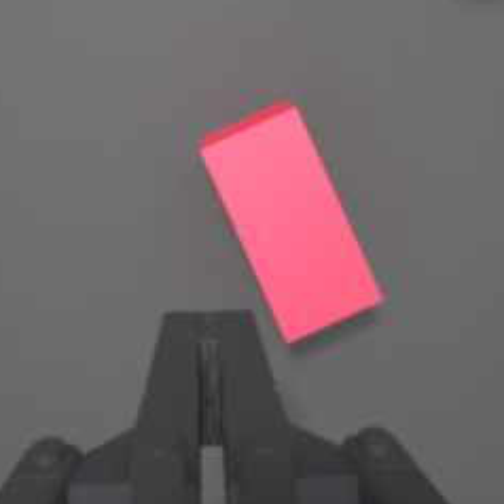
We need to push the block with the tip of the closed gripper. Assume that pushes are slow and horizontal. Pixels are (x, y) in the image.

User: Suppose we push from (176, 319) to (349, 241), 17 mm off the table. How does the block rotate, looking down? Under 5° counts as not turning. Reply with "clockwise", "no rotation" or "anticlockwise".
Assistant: anticlockwise
